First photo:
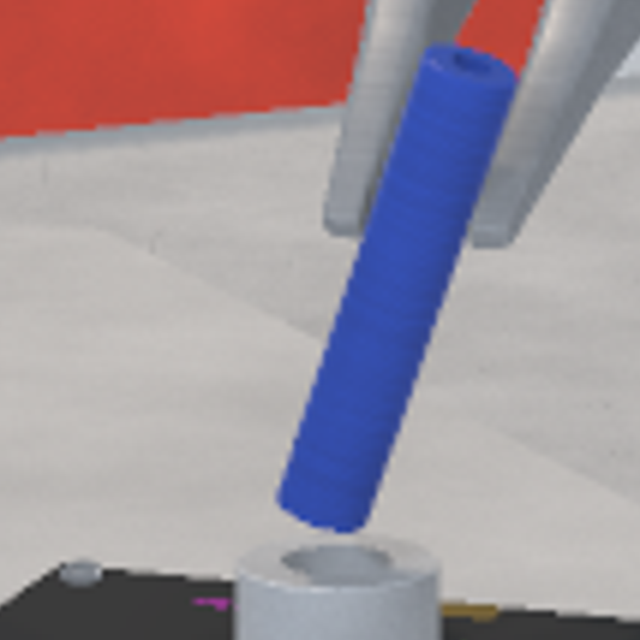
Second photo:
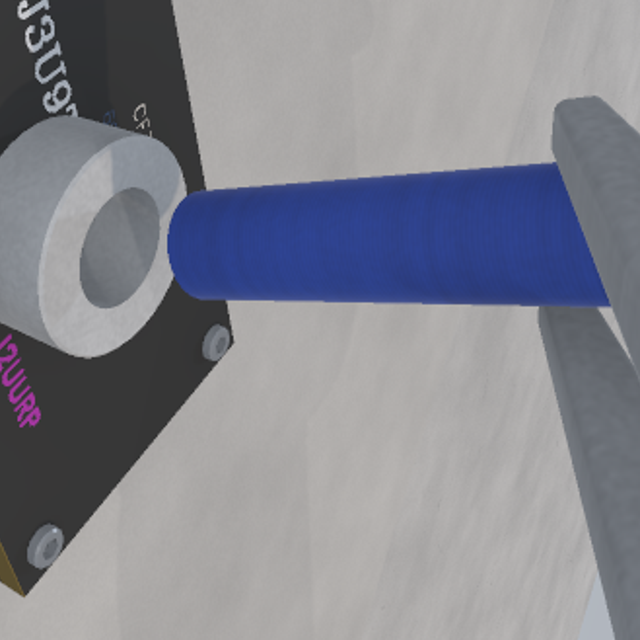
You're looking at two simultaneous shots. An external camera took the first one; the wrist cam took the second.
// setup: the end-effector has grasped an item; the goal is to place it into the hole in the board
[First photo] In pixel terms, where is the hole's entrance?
[337, 560]
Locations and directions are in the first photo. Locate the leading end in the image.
[322, 508]
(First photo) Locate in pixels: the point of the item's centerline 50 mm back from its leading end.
[436, 168]
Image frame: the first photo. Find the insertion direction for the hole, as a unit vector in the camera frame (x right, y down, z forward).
[0.02, 0.94, 0.34]
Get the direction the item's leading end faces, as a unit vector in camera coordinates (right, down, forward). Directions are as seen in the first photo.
[-0.27, 0.83, 0.50]
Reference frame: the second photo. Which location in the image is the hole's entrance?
[121, 248]
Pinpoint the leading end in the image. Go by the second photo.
[204, 244]
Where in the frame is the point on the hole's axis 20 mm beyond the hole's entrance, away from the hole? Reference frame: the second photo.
[266, 301]
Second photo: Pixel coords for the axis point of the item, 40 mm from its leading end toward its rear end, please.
[543, 234]
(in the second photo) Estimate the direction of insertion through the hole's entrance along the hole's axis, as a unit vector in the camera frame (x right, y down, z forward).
[-0.80, -0.23, 0.55]
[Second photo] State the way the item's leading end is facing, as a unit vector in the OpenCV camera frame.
[-0.73, 0.08, 0.67]
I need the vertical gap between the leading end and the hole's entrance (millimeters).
8.5 mm
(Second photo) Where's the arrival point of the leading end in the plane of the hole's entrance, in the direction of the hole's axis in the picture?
[147, 225]
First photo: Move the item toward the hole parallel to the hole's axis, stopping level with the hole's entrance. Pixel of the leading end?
[322, 570]
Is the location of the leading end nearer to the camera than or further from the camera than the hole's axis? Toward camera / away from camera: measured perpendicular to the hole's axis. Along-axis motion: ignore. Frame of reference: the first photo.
nearer
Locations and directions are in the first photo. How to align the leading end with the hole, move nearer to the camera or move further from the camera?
further
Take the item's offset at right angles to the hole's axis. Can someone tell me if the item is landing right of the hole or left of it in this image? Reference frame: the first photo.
It's landing left of it.
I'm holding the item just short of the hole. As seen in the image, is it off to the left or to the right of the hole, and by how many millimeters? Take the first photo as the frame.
To the left, 2.0 mm
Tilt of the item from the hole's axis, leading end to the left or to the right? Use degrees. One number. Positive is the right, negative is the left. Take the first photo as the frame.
-17.1
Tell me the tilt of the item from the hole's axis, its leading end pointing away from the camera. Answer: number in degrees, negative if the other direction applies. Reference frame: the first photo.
+10.1
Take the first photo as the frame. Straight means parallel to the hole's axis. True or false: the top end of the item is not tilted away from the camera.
True
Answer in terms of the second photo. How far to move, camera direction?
3.5 mm toward the camera.
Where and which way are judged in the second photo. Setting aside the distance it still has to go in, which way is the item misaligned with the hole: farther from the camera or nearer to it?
Farther
